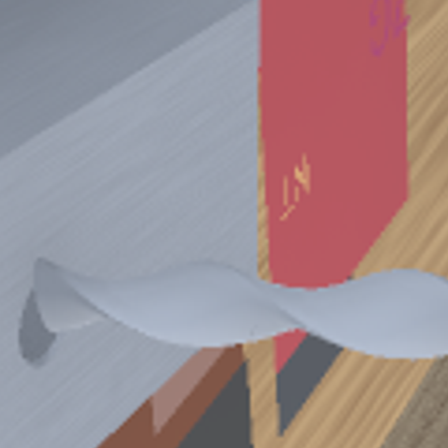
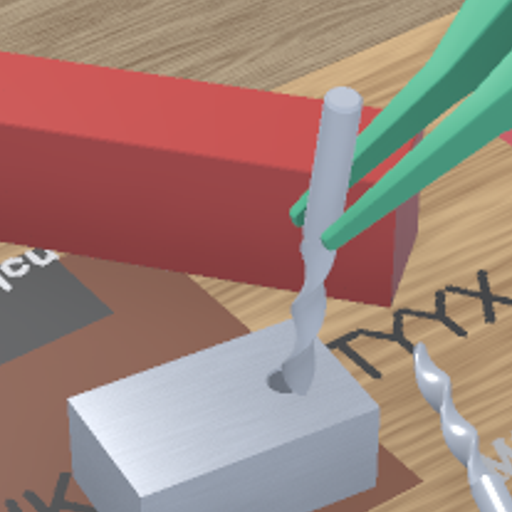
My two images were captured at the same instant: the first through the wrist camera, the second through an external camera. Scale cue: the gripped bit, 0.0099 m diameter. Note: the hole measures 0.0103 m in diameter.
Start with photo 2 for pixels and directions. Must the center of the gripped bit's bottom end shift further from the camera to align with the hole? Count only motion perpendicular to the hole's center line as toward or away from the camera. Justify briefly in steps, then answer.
Photo 2: leading end at (295, 384), hole at (285, 380)
Photo 1: leading end at (47, 295), hole at (45, 319)
Let g be the gap along the axis, d the offset away from photo 2's camera, and s the offset to the right in photo 2
s ≈ 2.8 mm
In photo 2 it looks -1.2 mm out along the axis: 0.75 g + 0.66 d = -1.2
In photo 1 it looks -2.8 mm across the axis (down is positive): 1.0 d + 0.01 s = -2.8
Solving: g = 0.9 mm, d = -2.8 mm
Answer: Yes
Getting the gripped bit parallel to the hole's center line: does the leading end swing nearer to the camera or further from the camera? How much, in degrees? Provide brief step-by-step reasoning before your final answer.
Leading end at (295, 384)
50 mm back along its center line: (315, 264)
If it were straight, that would be at (297, 247)
The difference has a component of 14.7 px nearer to the camera
At about 2.27 px/mm, that's 14.7 / 2.27 = 6.5 mm
Its back end leans asin(6.5 / 50) = 7° that way, so its leading end points further from the camera
Answer: 7° nearer
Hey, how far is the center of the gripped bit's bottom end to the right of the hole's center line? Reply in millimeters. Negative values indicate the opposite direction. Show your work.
Leading end at (295, 384), hole at (285, 380)
Gap along the axis ≈ 1.0 mm
Pushed straight in, it lands at (295, 386)
Its miss has a component of 9.6 px to the right
Scale that way ≈ 3.45 px/mm
Offset = 9.6 / 3.45 = 2.8 mm
Answer: 2.8
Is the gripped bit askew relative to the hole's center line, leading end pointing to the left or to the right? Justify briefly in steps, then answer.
Leading end at (295, 384)
50 mm back along its center line: (315, 264)
If it were straight, that would be at (297, 247)
The difference has a component of 18.2 px to the right
At about 3.66 px/mm, that's 18.2 / 3.66 = 5.0 mm
Its back end leans asin(5.0 / 50) = 6° that way, so its leading end points to the left
Answer: Left
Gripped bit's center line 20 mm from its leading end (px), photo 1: (197, 302)
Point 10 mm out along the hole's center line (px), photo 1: (120, 335)
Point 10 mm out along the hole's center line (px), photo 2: (286, 353)
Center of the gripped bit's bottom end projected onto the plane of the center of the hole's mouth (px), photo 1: (39, 293)
